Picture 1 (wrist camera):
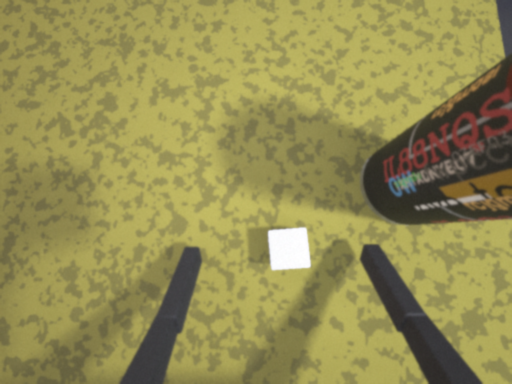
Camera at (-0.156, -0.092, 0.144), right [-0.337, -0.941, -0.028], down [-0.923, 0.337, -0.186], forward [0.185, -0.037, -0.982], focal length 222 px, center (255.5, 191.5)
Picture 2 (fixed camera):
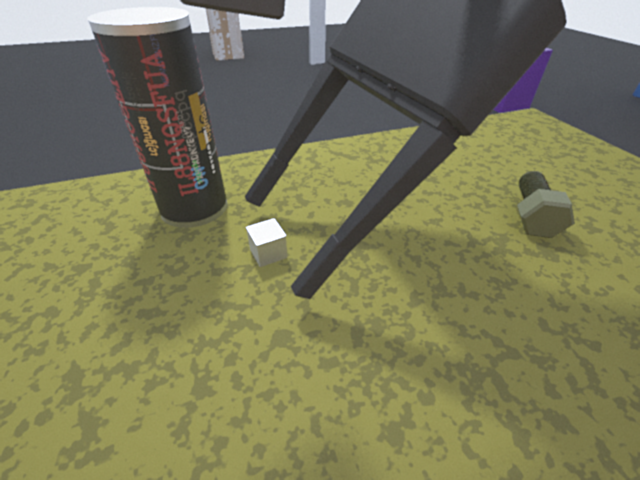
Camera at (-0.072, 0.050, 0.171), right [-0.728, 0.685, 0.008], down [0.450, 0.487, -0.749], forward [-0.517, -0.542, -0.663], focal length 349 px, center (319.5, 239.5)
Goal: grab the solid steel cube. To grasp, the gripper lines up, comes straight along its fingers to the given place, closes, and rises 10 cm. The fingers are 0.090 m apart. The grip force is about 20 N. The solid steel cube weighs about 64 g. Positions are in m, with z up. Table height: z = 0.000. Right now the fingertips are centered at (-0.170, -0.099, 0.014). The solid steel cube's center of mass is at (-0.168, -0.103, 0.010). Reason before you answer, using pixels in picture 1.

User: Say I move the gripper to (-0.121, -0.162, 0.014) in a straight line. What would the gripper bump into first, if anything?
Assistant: Path of the gripper's tip: (280, 253) to (348, 140)
Height above the table: 0.014 m to 0.014 m
After 0.021 m, a finger hits the can at (395, 212).
Answer: The can
